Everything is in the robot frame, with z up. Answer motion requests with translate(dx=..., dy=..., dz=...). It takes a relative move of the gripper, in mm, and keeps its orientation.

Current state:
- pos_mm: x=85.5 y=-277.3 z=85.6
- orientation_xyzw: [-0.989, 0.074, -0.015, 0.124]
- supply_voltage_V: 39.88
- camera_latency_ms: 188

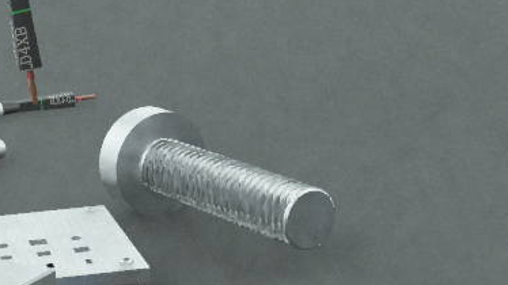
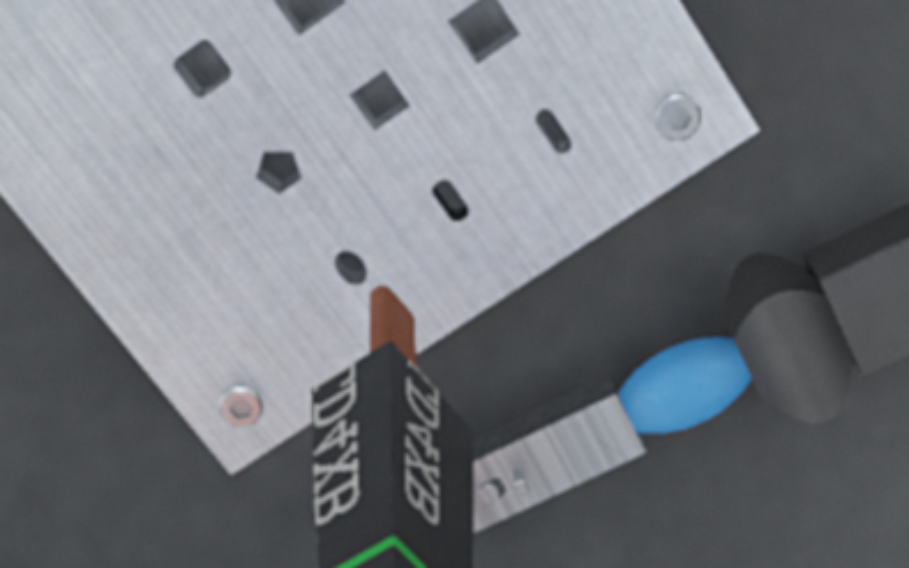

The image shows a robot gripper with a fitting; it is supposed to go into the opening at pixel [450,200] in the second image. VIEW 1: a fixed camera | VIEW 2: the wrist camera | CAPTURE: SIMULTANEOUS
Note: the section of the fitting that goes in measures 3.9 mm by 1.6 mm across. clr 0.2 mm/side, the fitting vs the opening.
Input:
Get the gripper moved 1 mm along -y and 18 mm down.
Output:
translate(dx=0.0, dy=-1.0, dz=-18.0)
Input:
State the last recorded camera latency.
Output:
188 ms
